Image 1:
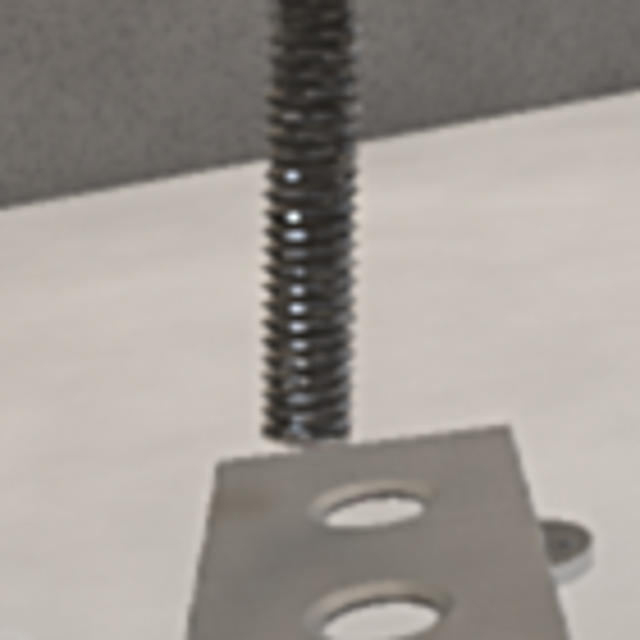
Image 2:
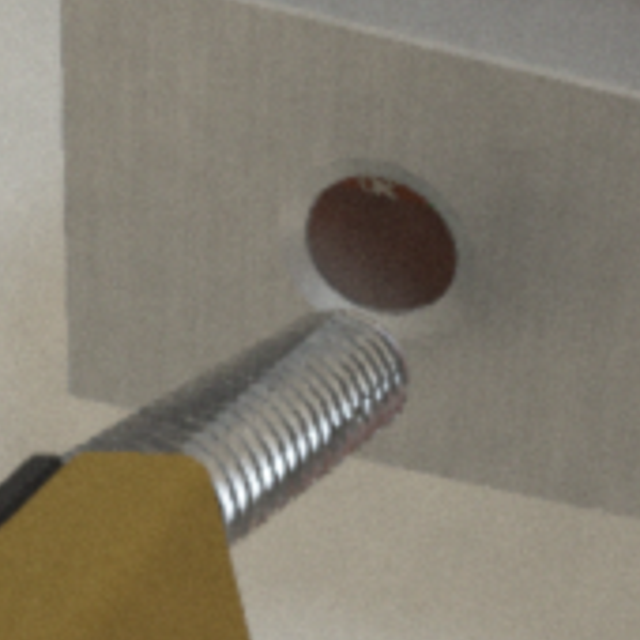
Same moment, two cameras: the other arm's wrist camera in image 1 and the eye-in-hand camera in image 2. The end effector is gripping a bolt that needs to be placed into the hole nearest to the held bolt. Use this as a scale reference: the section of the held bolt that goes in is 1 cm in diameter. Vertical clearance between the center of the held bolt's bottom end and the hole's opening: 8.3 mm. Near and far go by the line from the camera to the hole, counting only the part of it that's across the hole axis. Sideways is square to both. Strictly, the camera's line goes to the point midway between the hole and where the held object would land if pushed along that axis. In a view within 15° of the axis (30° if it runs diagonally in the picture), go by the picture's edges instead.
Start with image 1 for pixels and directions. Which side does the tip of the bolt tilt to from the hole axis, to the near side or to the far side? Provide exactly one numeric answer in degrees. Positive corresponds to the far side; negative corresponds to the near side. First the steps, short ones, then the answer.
If it were straight, the bolt would be seen about 73° from end-on
It's seen about 75° from end-on
Its back end leans 75 - 73 = 2° to the far side, so its tip points to the near side
=> -2

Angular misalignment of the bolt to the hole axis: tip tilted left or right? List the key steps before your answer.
Tip at [306, 437]
30 mm back along its center line: [312, 144]
If it were straight, that would be at [259, 147]
The difference has a component of 52.3 px right
At about 10.1 px/mm, that's 52.3 / 10.1 = 5.2 mm
Its back end leans asin(5.2 / 30) = 10° that way, so its tip points left
=> left
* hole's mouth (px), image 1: [373, 502]
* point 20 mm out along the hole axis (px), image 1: [346, 320]
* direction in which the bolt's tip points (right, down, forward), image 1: [-0.07, 0.91, 0.40]
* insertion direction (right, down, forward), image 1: [0.10, 0.89, 0.44]
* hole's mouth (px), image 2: [377, 251]
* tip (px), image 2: [345, 372]
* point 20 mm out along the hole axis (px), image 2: [270, 364]
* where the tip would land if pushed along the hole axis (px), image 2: [385, 325]
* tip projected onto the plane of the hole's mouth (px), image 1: [318, 511]
